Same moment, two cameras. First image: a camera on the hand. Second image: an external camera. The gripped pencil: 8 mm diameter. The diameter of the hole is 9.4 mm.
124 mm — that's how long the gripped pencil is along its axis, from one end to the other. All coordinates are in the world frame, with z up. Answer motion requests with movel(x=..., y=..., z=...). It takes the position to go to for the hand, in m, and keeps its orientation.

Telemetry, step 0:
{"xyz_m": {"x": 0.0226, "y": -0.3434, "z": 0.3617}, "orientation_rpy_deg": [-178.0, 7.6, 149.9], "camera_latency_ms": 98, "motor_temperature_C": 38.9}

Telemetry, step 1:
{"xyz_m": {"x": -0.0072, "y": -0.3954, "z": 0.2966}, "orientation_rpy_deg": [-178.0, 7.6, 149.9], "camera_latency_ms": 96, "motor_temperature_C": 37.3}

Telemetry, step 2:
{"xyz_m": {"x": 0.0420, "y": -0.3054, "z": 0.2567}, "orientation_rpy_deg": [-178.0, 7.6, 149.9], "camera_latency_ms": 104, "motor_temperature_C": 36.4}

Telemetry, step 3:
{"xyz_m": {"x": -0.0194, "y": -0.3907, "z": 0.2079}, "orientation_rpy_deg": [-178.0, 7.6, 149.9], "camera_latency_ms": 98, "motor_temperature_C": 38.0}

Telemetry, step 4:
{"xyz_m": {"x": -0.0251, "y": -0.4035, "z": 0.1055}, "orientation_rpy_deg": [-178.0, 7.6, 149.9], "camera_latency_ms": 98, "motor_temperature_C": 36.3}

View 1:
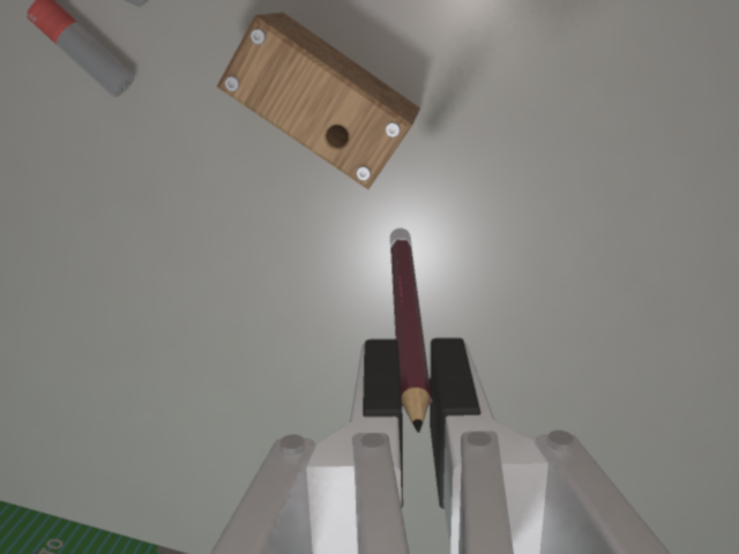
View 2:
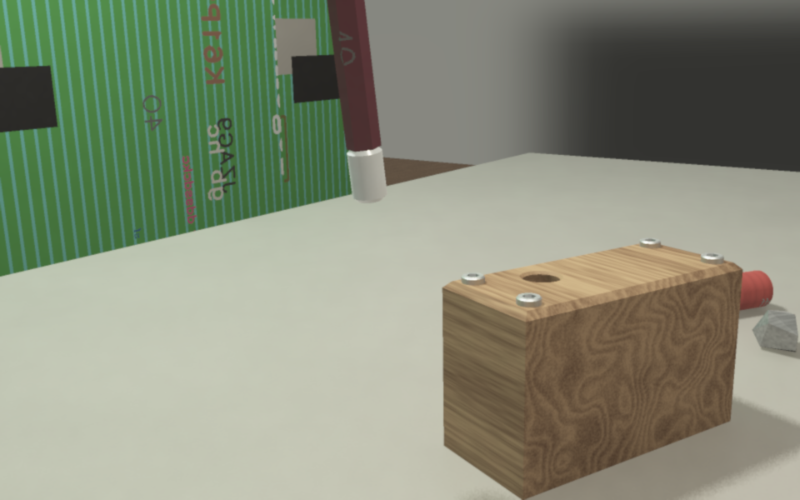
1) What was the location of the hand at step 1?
{"x": -0.0072, "y": -0.3954, "z": 0.2966}
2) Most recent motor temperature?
36.3 C
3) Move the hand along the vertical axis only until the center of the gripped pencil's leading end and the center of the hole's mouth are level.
movel(x=-0.0251, y=-0.4035, z=0.0828)
